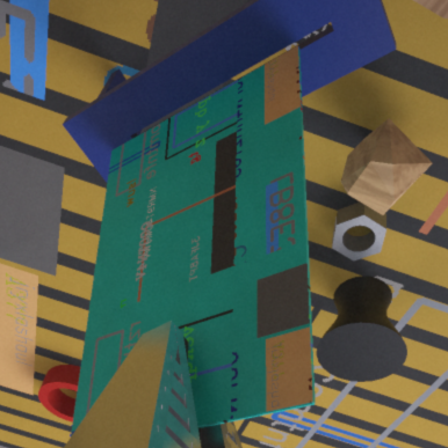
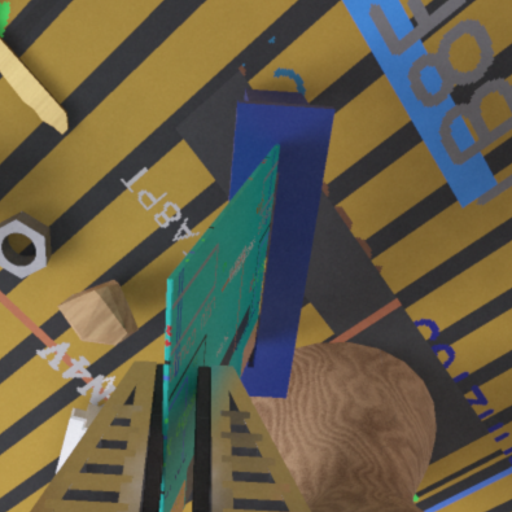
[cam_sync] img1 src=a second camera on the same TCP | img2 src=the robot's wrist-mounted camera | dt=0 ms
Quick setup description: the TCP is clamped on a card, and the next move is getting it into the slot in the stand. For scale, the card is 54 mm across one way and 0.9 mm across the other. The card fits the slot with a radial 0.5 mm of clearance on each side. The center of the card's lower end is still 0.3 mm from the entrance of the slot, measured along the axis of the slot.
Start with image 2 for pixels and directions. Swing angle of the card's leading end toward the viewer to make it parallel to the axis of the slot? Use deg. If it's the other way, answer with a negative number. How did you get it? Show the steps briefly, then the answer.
Leading end at (264, 253)
50 mm back along its center line: (218, 338)
If it were straight, that would be at (282, 346)
The difference has a component of 15.6 px toward the viewer
At about 4.42 px/mm, that's 15.6 / 4.42 = 3.5 mm
Its rear end leans asin(3.5 / 50) = 4° that way, so its leading end points away from the viewer
Final answer: +4
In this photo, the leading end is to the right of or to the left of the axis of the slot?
right
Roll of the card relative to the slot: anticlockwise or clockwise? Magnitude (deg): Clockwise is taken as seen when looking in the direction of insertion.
0 degrees
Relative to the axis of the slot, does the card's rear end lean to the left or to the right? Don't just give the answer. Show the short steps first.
Leading end at (264, 253)
50 mm back along its center line: (218, 338)
If it were straight, that would be at (282, 346)
The difference has a component of 61.5 px to the left
At about 5.03 px/mm, that's 61.5 / 5.03 = 12.2 mm
Its rear end leans asin(12.2 / 50) = 14° that way, so its leading end points to the right
Final answer: left
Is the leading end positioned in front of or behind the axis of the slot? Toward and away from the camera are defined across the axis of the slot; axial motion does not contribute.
in front
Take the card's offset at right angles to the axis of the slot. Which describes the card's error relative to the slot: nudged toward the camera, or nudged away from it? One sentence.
It's nudged toward the camera.
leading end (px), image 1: (196, 104)
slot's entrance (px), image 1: (221, 88)
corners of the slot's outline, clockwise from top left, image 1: (131, 135), (328, 23), (332, 31), (135, 141)
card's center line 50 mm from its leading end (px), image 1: (185, 271)
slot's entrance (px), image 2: (261, 278)
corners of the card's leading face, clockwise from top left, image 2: (275, 149), (279, 149), (255, 340), (252, 339)
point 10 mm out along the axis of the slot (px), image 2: (264, 294)
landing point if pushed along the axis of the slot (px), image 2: (264, 252)
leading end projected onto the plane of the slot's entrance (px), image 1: (196, 103)
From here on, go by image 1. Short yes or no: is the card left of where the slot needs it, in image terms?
Yes
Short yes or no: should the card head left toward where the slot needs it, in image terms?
No
